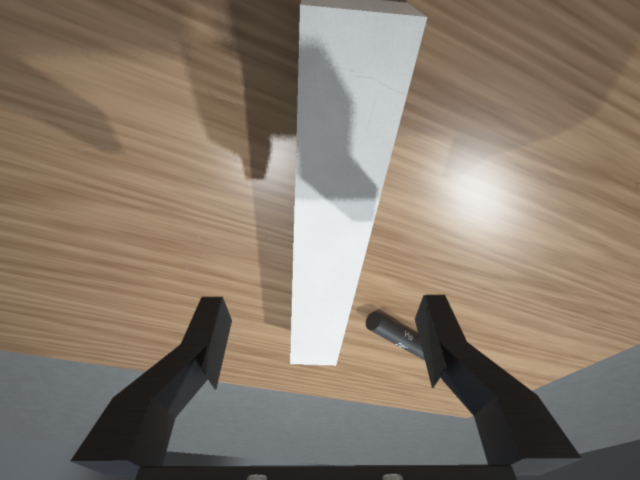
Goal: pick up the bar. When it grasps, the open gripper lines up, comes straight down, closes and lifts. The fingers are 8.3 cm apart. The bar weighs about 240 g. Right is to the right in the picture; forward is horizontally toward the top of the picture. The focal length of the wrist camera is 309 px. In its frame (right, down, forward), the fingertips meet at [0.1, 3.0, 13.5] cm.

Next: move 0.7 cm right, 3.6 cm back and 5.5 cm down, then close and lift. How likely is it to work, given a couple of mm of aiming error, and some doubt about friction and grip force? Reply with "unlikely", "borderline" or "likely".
likely

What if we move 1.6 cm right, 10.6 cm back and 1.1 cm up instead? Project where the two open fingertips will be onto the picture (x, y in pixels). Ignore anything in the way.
[282, 415] and [410, 414]

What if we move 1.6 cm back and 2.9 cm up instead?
[221, 392] and [426, 391]

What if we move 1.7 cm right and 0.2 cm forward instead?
[265, 306] and [458, 304]

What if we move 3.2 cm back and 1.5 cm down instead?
[245, 318] and [399, 317]

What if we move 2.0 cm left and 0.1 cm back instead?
[182, 309] and [372, 308]

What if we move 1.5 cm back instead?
[234, 326] and [411, 325]
